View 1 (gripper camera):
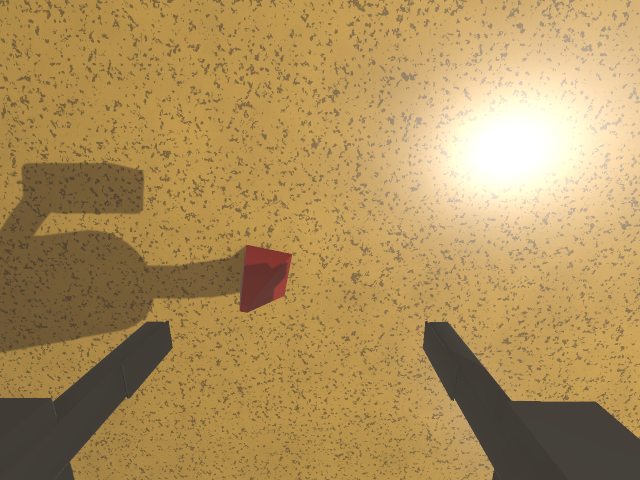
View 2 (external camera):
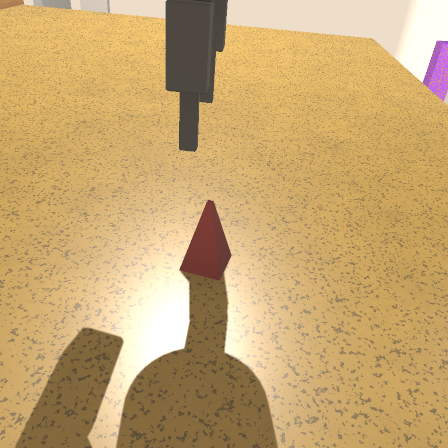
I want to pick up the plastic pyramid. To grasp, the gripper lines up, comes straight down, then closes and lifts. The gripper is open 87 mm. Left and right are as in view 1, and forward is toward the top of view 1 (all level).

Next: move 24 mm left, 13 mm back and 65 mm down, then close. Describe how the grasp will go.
It's held firmly, and lifts cleanly.
